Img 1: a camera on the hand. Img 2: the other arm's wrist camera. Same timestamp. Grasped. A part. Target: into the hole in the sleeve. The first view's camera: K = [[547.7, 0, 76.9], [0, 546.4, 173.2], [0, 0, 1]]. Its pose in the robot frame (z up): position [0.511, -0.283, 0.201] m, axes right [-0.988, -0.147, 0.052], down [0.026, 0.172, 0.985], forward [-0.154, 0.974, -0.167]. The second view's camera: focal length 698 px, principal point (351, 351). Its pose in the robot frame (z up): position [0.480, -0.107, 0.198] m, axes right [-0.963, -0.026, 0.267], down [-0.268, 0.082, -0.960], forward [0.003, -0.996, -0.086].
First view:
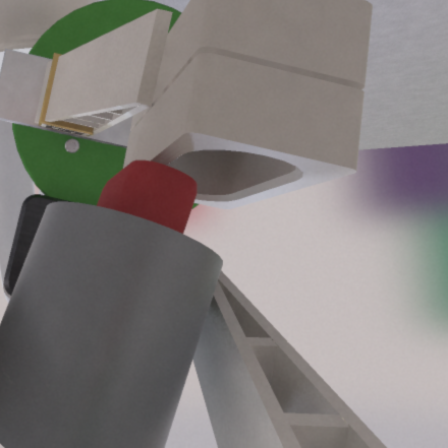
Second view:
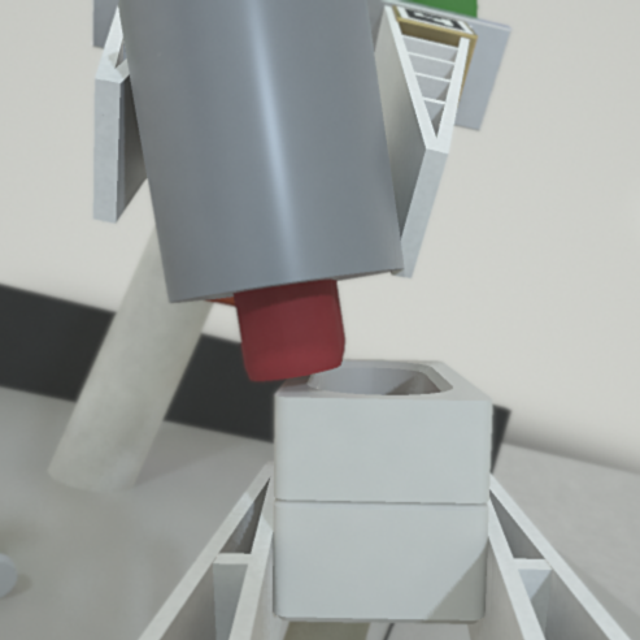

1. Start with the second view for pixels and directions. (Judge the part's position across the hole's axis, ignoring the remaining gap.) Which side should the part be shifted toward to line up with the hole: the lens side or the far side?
the far side

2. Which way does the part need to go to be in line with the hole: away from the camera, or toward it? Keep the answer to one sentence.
It needs to go away from the camera.

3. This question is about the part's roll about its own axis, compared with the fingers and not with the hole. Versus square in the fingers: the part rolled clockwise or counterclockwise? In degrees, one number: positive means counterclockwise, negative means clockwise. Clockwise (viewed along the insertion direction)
-7.9

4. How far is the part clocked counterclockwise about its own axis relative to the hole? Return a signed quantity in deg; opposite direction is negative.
-0.9
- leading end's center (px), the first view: (146, 183)
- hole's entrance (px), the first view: (212, 180)
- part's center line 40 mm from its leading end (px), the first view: (60, 423)
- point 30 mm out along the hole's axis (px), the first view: (183, 372)
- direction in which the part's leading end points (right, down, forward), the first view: [0.35, -0.91, 0.20]
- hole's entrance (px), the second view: (376, 374)
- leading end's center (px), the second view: (303, 362)
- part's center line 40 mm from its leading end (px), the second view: (252, 35)
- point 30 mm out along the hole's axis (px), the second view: (381, 143)
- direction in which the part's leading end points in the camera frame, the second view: [0.15, 0.99, 0.09]
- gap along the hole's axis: 2 mm
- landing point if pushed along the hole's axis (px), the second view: (302, 377)
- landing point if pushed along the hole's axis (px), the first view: (148, 173)

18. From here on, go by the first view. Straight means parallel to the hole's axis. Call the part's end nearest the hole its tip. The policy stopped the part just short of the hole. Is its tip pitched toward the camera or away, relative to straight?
Its tip is pitched away from the camera.

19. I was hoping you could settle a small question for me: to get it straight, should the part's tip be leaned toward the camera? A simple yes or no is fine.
Yes

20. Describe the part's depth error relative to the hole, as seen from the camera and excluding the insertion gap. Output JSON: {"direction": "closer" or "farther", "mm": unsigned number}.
{"direction": "farther", "mm": 2}
